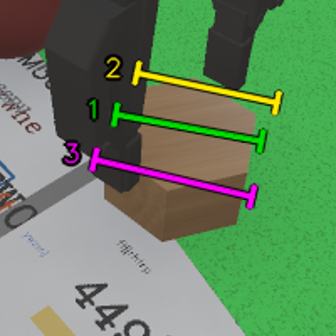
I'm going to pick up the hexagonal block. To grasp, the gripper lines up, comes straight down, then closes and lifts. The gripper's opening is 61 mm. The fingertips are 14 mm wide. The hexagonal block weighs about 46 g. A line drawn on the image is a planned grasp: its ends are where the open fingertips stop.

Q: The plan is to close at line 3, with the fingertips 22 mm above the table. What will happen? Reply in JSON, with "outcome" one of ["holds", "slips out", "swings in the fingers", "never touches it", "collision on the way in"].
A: {"outcome": "holds"}
